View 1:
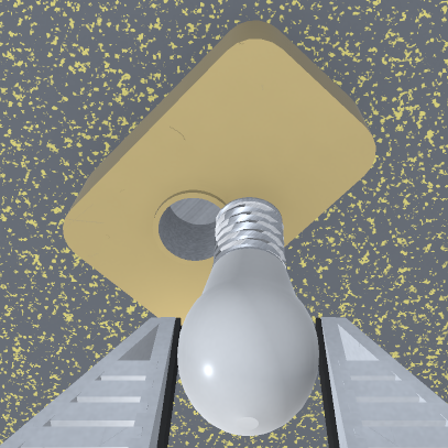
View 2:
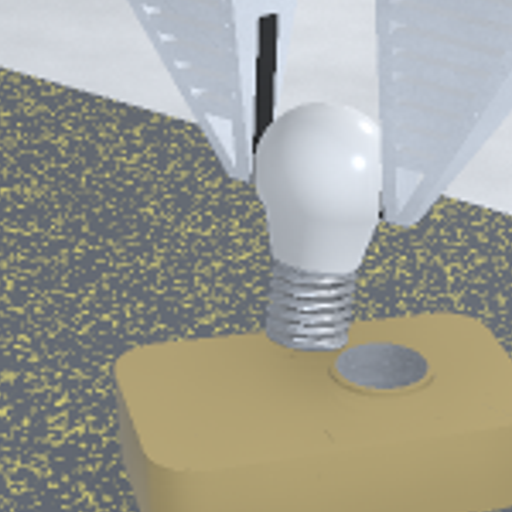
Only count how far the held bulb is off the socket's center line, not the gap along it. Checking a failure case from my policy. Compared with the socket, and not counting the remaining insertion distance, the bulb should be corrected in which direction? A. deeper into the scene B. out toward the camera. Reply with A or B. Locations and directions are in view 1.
A
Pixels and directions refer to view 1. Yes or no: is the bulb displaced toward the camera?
Yes
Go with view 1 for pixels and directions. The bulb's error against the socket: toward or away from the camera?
Toward
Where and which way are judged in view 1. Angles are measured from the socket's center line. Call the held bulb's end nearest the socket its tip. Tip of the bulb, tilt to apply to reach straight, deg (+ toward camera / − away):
-12°
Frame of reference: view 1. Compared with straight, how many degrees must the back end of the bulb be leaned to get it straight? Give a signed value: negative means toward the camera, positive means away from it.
-12°
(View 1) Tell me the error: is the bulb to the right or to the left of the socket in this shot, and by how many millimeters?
To the right, 11 millimeters
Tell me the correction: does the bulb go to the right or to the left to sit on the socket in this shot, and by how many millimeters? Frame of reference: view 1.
To the left, 11 millimeters
